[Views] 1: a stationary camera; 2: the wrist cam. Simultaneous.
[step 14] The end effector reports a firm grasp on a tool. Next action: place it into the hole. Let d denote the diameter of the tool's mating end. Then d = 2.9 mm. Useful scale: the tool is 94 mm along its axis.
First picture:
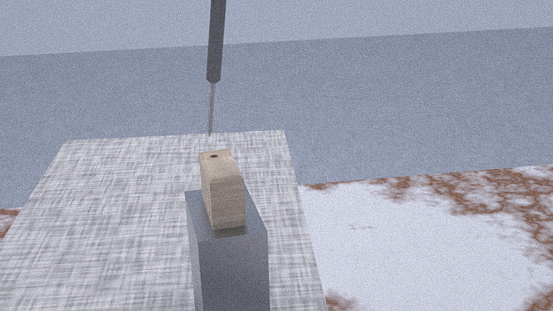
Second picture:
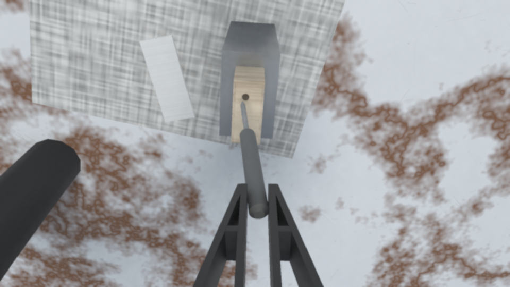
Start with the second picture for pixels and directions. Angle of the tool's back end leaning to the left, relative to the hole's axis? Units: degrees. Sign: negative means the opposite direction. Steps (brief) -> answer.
Tip at [242, 101]
50 mm back along its center line: [249, 149]
If it were straight, that would be at [238, 140]
The difference has a component of 12.0 px to the right
At about 2.08 px/mm, that's 12.0 / 2.08 = 5.8 mm
Its back end leans asin(5.8 / 50) = 7° that way, so its tip points to the left
Final answer: -7
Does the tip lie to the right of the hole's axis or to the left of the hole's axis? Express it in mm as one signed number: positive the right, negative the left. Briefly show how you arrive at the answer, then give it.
Tip at [242, 101], hole at [245, 97]
Gap along the axis ≈ 11.9 mm
Pushed straight in, it lands at [242, 94]
Its miss has a component of 2.9 px to the left
Scale that way ≈ 1.61 px/mm
Offset = 2.9 / 1.61 = 1.8 mm
Final answer: -1.8
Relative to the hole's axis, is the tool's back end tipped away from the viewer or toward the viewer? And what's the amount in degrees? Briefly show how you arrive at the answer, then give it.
Tip at [242, 101]
50 mm back along its center line: [249, 149]
If it were straight, that would be at [238, 140]
The difference has a component of 9.1 px away from the viewer
At about 1.83 px/mm, that's 9.1 / 1.83 = 5.0 mm
Its back end leans asin(5.0 / 50) = 6° that way, so its tip points toward the viewer
Final answer: Away, 6 degrees
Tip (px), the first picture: [209, 136]
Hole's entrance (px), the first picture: [213, 155]
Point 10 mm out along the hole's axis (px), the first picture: [212, 140]
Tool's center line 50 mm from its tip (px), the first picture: [214, 56]
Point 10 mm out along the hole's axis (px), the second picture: [245, 103]
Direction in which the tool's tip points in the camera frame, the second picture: [-0.10, -0.56, 0.82]
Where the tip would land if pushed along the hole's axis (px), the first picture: [210, 155]
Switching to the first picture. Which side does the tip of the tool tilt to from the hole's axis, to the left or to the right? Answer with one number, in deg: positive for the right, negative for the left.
-7
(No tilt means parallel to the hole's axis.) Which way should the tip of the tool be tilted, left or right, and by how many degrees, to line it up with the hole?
Right, 7 degrees
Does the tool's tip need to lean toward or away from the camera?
It needs to lean toward the camera.
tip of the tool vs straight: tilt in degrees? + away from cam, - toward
+5°
